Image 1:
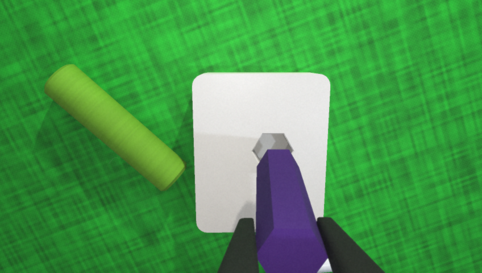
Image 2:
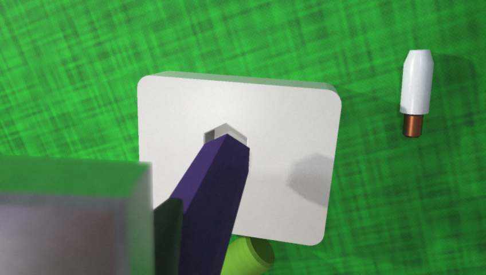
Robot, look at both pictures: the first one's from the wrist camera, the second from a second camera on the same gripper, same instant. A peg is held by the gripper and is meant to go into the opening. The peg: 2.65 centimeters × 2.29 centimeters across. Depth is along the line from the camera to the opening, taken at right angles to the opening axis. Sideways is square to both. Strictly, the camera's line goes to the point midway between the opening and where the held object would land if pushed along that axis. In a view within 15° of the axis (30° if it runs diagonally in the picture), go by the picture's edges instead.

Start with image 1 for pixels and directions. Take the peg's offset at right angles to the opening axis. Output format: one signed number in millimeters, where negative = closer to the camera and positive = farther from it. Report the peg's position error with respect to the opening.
5.1

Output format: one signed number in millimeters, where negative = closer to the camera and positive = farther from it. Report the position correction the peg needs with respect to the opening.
-5.1

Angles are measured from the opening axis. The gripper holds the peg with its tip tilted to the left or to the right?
The tip is tilted to the right.

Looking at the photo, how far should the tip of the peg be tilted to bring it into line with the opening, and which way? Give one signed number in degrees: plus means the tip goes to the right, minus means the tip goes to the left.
-5°
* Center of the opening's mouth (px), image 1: (272, 151)
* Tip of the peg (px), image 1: (277, 166)
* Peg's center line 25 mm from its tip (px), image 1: (280, 182)
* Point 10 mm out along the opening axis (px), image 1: (274, 155)
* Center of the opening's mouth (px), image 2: (225, 148)
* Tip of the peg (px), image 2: (226, 158)
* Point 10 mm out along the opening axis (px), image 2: (220, 153)
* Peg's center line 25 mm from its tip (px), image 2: (216, 181)
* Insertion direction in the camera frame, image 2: [0.18, -0.27, 0.95]
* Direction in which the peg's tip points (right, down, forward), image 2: [0.13, -0.34, 0.93]
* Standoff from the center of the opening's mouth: 18.7 mm
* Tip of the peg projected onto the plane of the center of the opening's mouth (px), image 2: (234, 147)
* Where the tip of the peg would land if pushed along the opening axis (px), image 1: (274, 158)

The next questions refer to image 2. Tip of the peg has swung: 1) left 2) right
1

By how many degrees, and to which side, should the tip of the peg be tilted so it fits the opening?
3° to the right
